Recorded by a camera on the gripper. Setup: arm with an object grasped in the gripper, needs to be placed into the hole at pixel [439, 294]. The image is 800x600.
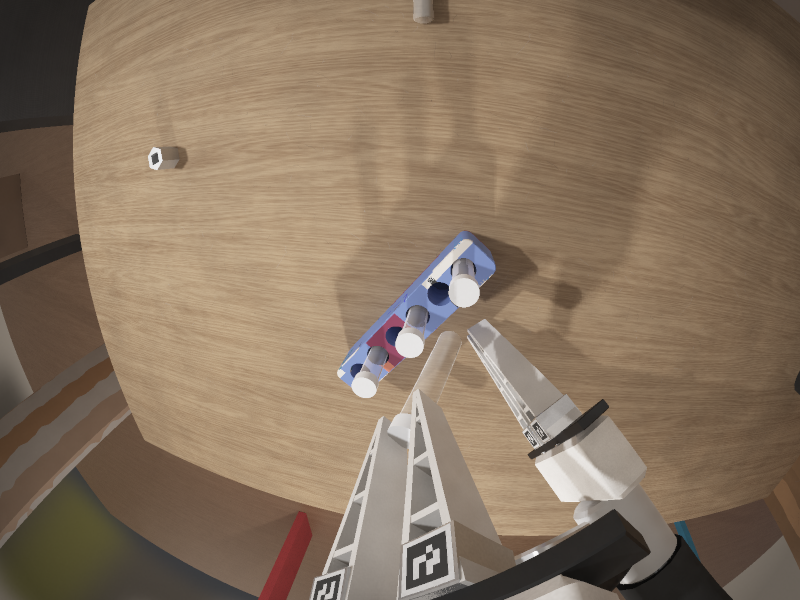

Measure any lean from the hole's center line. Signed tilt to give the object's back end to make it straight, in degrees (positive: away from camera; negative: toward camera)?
-11°

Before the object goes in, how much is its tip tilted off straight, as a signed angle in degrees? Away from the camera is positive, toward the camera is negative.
-11°

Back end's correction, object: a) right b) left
a

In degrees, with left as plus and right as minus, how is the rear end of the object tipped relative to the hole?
+12°

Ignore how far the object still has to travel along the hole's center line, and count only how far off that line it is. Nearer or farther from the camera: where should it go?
nearer

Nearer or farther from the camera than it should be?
farther

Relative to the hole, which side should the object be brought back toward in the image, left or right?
Left
